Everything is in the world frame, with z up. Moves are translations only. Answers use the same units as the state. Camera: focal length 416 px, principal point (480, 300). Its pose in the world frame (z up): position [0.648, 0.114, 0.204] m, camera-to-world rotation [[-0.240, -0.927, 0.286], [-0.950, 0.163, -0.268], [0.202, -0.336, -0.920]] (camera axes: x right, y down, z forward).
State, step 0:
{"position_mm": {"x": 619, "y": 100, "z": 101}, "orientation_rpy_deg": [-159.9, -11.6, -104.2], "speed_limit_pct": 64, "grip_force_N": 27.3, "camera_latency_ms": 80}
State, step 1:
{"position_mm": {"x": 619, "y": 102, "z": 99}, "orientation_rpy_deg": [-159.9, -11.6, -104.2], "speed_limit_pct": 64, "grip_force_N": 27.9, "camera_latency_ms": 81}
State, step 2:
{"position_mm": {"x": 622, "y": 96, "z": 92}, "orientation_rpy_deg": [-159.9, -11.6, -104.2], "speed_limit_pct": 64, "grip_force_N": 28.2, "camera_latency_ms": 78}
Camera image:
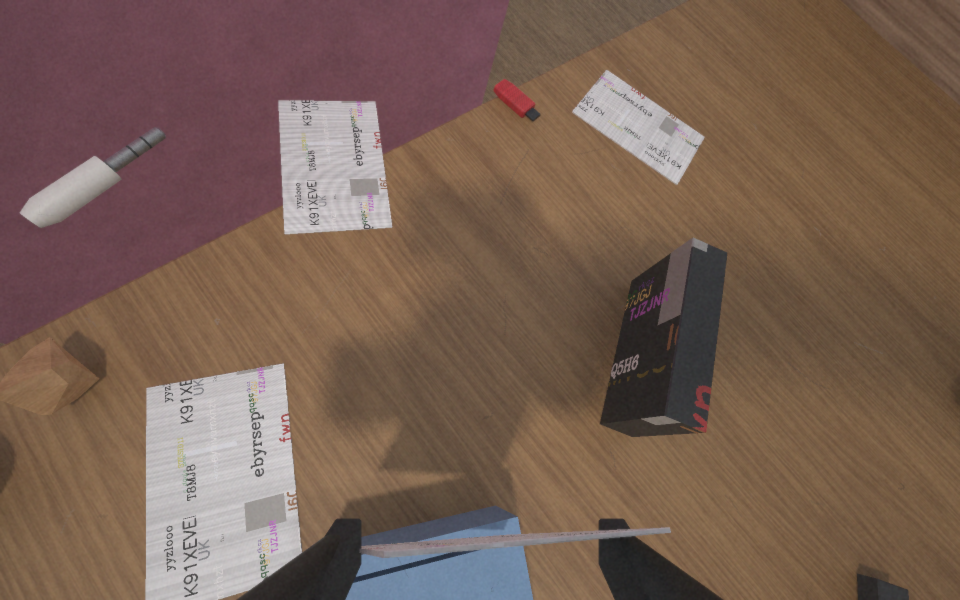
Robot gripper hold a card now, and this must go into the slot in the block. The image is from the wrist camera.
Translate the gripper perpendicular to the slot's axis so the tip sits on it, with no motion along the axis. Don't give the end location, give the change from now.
{"x": -7, "y": 2, "z": 0}
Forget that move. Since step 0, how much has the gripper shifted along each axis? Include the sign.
{"x": 3, "y": -4, "z": -9}
